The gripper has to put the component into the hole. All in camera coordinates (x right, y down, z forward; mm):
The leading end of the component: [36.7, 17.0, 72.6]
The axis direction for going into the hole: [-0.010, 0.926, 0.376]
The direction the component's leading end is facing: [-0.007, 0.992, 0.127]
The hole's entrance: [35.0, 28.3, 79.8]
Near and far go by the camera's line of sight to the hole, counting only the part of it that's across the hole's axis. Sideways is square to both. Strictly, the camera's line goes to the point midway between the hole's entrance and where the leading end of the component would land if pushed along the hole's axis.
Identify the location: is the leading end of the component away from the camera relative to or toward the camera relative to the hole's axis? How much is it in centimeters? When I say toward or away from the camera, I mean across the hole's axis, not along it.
Toward, 0.12 cm
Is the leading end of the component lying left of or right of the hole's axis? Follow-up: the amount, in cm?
Right, 0.26 cm
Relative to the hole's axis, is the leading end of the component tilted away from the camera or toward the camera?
Toward
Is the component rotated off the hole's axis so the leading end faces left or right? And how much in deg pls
Right, 8°
